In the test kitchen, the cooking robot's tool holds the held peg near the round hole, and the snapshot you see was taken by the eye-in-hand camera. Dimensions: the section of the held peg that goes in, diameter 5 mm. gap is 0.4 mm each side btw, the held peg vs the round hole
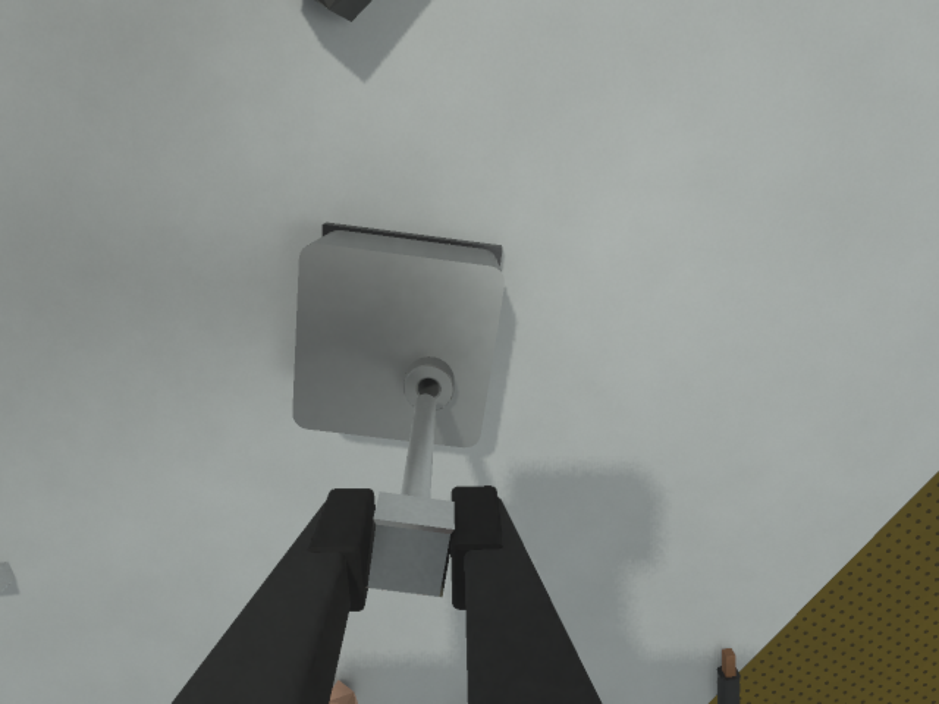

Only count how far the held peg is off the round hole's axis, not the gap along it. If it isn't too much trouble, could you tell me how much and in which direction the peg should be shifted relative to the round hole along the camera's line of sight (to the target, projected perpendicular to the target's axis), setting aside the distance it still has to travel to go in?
1.6 mm away from the camera

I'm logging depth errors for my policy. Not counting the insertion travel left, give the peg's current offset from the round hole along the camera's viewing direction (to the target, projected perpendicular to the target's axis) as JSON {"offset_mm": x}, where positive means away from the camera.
{"offset_mm": -1.6}

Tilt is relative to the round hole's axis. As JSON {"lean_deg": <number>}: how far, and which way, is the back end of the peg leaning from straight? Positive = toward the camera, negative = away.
{"lean_deg": 3}

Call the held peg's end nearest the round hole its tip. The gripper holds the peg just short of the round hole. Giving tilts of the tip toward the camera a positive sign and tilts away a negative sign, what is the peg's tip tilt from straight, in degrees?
-3°

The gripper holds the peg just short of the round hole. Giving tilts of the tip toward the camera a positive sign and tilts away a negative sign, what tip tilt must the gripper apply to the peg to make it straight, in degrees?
+3°
